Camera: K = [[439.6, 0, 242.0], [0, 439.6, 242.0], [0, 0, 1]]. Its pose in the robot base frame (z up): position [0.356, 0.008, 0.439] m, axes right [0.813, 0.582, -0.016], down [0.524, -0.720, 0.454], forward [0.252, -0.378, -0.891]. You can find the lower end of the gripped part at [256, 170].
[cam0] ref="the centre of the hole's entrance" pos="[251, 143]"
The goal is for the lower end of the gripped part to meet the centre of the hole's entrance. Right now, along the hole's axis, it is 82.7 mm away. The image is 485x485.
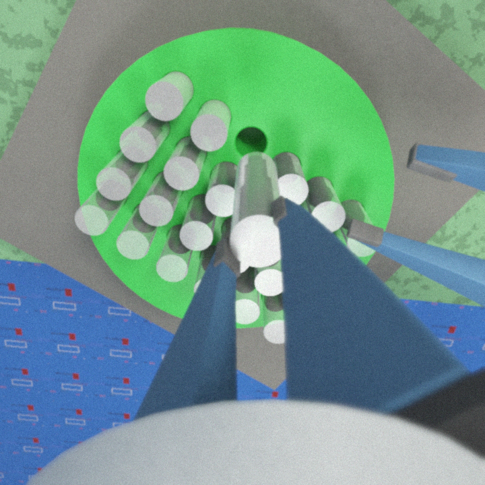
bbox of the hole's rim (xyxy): [235, 127, 266, 158]
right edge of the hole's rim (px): [266, 143]
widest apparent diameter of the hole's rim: 32 px
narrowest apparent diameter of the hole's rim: 31 px
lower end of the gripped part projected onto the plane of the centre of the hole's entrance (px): [255, 137]
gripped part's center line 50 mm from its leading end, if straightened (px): [257, 201]
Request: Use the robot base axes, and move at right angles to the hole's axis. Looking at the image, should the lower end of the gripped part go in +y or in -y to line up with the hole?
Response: -y
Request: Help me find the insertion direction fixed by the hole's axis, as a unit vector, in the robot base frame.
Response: [0.00, 0.00, -1.00]
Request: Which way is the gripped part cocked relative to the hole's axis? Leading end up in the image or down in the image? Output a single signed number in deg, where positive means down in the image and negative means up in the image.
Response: 0
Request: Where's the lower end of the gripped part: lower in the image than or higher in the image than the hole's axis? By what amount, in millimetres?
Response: higher, 4.2 mm
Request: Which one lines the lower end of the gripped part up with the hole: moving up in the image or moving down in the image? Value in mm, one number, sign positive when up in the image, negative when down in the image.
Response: -4.2
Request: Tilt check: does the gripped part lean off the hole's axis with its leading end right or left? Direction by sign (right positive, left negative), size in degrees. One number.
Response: 0
